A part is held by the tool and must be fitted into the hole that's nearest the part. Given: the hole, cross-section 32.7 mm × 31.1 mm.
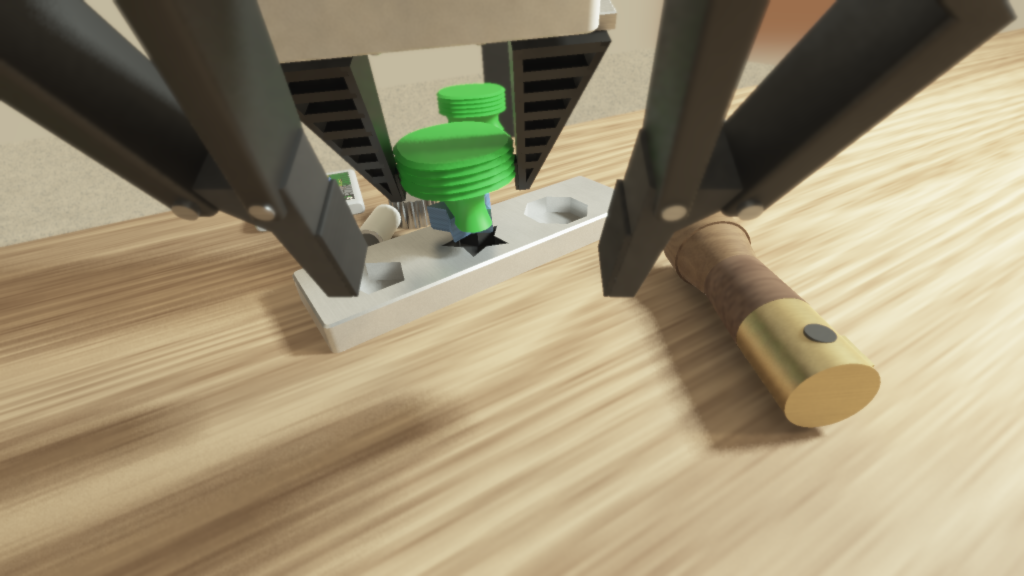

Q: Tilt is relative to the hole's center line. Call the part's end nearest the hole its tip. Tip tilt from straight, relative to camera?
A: 2° away from the camera.

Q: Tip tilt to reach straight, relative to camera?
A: 2° toward the camera.

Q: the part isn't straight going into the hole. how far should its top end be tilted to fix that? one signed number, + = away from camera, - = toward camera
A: +2°

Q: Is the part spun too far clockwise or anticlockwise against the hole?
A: clockwise

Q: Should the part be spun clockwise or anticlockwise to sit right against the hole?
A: anticlockwise

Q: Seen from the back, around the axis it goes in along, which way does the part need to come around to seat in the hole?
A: Counterclockwise

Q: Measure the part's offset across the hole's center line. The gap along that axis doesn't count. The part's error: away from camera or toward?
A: Away from the camera.

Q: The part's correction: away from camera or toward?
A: Toward the camera.

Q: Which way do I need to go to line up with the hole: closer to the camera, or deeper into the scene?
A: Closer to the camera.

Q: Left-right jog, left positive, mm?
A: -4.5 mm

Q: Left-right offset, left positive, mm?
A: 4.5 mm

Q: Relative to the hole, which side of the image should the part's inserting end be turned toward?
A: Left

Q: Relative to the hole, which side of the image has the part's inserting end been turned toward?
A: Right
